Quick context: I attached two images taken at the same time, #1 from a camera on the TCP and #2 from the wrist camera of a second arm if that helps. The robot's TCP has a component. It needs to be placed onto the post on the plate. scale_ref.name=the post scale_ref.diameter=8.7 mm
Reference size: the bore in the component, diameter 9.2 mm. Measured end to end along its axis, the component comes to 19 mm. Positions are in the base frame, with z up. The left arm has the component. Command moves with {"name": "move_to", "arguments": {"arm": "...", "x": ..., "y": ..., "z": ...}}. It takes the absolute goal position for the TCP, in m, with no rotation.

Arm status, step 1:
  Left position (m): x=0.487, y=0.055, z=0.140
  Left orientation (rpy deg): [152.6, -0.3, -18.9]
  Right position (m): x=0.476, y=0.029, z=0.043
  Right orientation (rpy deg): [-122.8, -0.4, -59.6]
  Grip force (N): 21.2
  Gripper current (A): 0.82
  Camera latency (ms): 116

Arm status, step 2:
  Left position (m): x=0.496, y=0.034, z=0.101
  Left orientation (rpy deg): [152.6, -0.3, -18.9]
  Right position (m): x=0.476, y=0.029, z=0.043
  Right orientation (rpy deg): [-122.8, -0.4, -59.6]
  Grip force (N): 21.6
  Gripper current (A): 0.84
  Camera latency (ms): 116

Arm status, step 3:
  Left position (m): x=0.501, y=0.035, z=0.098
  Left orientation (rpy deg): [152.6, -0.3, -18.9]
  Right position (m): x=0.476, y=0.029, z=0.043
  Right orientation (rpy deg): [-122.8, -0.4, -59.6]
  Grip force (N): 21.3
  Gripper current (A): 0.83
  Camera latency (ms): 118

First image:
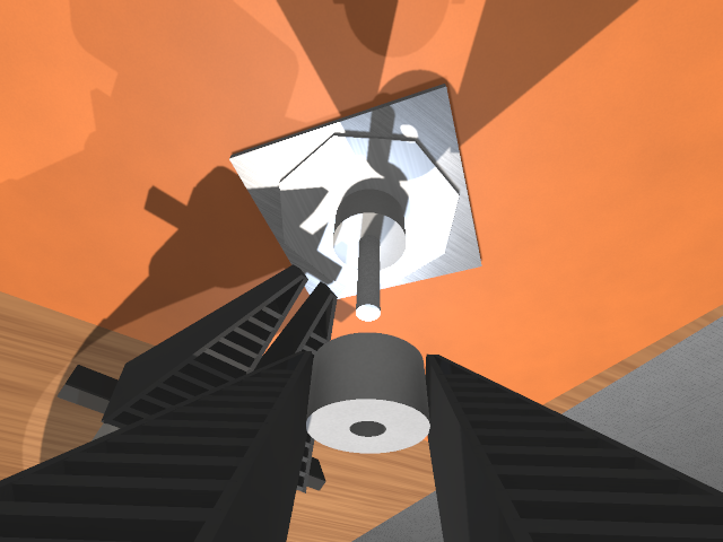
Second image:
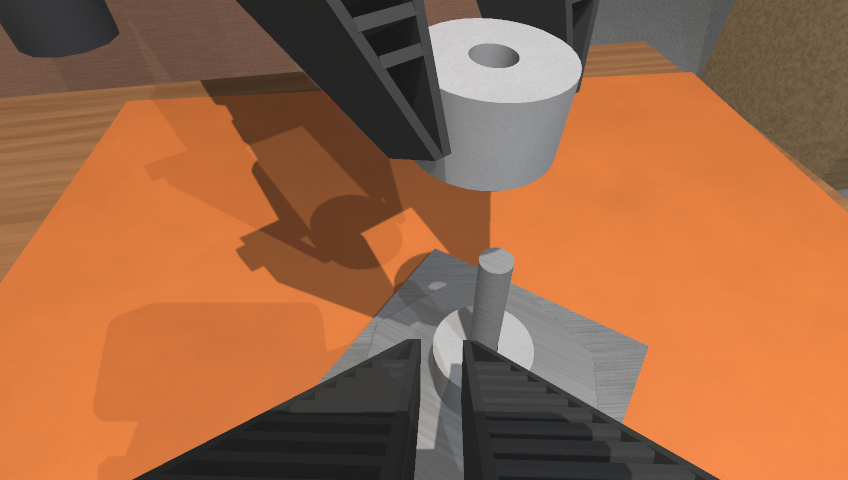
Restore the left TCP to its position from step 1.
{"name": "move_to", "arguments": {"arm": "left", "x": 0.487, "y": 0.055, "z": 0.140}}
